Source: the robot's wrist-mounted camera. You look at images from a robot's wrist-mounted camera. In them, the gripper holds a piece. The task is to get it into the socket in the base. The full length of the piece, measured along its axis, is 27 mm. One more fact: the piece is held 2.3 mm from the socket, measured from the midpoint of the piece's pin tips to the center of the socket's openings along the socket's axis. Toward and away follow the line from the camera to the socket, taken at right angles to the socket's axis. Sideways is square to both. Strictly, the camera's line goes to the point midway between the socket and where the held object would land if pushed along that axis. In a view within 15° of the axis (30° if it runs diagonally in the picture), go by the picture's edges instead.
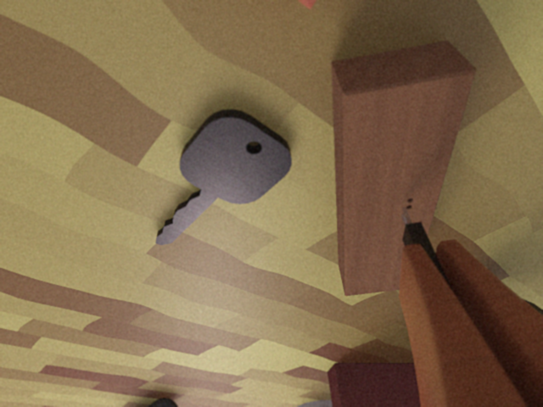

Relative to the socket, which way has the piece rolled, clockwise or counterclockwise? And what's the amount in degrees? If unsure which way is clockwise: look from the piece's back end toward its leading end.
0°

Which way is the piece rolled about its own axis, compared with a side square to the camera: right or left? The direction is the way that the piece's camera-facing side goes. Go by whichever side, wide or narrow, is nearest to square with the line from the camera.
right

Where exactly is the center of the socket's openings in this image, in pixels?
(409, 204)

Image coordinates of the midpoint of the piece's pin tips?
(403, 211)

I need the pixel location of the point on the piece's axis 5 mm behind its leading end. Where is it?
(409, 227)

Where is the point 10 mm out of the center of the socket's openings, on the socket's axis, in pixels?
(424, 235)

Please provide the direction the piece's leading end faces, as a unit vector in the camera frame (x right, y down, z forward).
[-0.05, -0.73, 0.68]

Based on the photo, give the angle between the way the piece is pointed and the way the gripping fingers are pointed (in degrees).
12

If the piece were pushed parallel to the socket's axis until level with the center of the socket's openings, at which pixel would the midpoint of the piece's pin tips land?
(400, 204)

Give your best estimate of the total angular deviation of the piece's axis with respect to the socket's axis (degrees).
0
